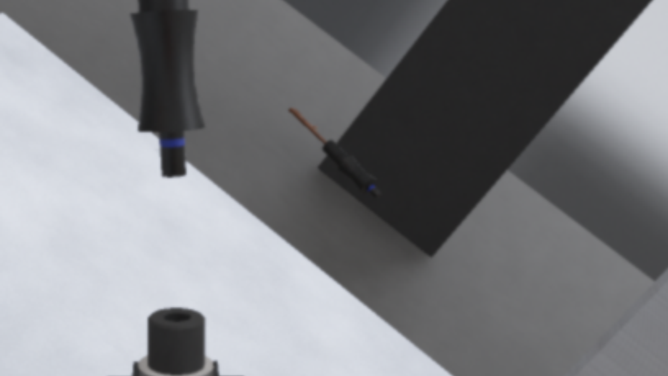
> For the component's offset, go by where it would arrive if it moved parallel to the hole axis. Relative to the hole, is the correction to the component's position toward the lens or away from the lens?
Away from the lens
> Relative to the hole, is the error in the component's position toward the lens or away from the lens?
Toward the lens
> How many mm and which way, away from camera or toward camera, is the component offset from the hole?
7 mm toward the camera.
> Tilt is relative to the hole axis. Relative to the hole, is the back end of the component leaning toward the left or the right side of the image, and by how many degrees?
Toward the left side, 4 degrees
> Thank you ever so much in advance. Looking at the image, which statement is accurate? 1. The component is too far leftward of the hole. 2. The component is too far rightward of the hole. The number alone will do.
1
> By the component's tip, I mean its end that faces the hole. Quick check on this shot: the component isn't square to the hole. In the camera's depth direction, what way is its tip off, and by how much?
Toward the camera, 4°
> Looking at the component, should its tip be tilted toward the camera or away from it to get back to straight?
away
